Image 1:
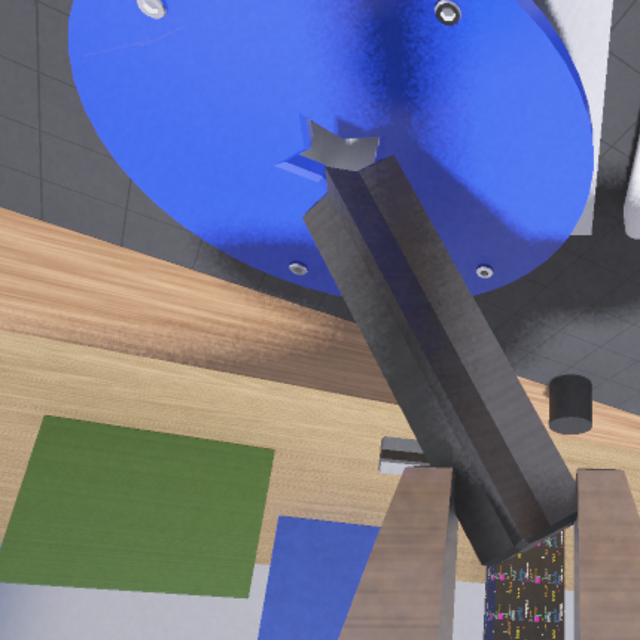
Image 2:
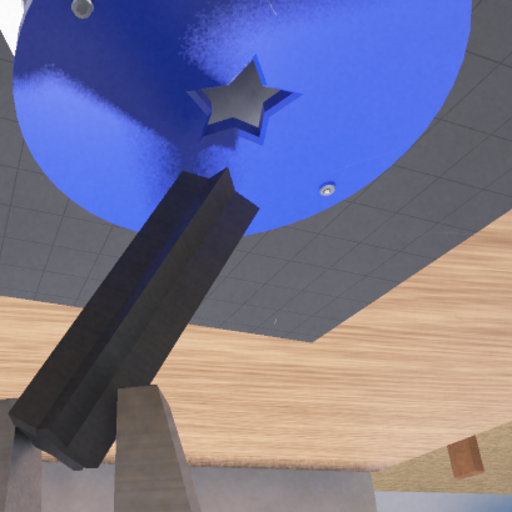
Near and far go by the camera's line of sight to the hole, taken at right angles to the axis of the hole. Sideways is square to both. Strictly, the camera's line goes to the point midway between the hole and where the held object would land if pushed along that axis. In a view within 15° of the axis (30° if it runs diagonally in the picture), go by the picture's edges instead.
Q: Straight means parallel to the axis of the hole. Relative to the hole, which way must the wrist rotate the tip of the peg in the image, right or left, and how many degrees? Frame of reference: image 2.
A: Left, 29 degrees
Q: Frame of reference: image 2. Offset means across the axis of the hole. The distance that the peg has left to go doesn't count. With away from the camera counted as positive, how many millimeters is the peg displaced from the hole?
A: 9.5 mm
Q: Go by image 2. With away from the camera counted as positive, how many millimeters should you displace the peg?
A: -9.5 mm
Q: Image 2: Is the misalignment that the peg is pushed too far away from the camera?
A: Yes
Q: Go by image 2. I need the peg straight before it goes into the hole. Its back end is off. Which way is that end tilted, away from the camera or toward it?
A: Toward the camera.
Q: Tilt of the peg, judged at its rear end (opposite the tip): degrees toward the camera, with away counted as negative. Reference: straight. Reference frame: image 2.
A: 10°
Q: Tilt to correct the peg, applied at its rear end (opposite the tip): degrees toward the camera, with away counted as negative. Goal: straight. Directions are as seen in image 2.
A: -10°
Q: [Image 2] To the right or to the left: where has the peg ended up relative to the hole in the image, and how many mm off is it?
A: To the left, 6.2 mm
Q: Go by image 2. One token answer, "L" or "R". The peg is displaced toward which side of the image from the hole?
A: L
